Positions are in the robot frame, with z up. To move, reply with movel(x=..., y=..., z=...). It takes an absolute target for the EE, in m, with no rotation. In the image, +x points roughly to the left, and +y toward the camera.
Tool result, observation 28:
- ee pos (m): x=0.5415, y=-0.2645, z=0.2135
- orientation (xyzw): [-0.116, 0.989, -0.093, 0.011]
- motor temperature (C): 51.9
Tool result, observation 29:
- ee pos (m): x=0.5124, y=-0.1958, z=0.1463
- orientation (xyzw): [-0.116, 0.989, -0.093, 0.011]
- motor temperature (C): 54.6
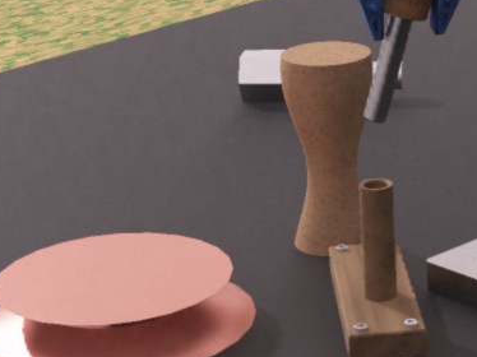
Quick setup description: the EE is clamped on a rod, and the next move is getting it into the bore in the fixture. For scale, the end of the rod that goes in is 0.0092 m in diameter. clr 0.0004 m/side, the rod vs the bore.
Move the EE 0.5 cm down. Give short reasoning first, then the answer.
Now at x=0.5124, y=-0.1958, z=0.1463
Move by x=0.0000, y=0.0000, z=-0.0050
x: 0.5124 + 0.0000 = 0.5124
y: -0.1958 + 0.0000 = -0.1958
z: 0.1463 - 0.0050 = 0.1413
So: movel(x=0.5124, y=-0.1958, z=0.1413)
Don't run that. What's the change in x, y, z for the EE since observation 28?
x=-0.0291, y=0.0687, z=-0.0672
